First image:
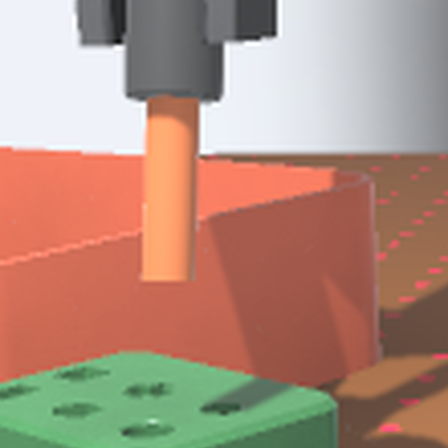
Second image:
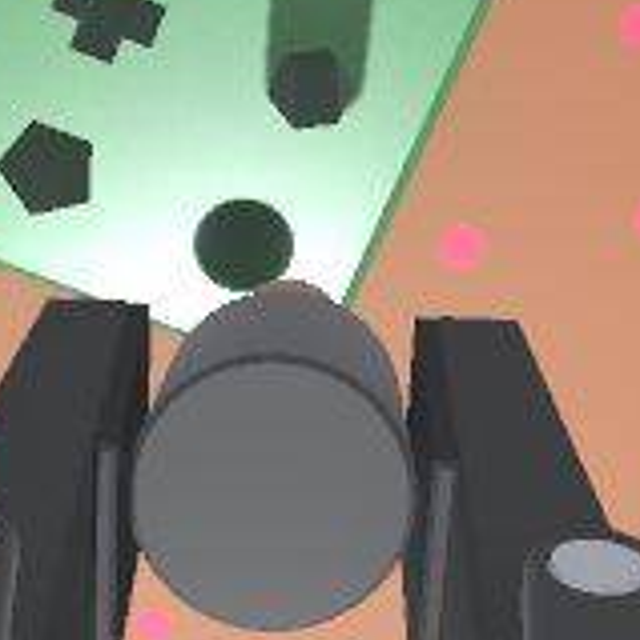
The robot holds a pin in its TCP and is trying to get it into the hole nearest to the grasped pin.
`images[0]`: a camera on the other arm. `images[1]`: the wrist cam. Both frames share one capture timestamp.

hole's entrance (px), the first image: (147, 429)
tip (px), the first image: (168, 280)
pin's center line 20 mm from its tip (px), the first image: (171, 170)
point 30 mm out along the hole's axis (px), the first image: (136, 270)
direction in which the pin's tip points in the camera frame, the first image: [-0.03, 0.99, 0.15]
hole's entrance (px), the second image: (243, 245)
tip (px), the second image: (290, 330)
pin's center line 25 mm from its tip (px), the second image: (284, 384)
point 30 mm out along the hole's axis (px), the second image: (231, 355)
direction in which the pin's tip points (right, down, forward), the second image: [0.04, -0.21, 0.98]
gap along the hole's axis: 28 mm
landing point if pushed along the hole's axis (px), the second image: (294, 230)
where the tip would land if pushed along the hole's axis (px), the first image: (177, 429)
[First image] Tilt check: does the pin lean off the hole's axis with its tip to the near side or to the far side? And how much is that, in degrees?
near side, 11°
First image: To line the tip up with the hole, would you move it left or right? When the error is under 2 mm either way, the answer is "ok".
left
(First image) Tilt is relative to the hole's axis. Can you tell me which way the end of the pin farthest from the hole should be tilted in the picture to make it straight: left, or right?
Left
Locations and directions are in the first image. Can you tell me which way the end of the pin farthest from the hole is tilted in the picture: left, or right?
Right
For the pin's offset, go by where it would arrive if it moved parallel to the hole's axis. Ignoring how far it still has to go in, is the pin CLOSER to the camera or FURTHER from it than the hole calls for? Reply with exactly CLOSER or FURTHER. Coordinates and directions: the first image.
CLOSER
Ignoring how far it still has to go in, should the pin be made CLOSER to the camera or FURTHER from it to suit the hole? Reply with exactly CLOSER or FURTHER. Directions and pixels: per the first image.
FURTHER
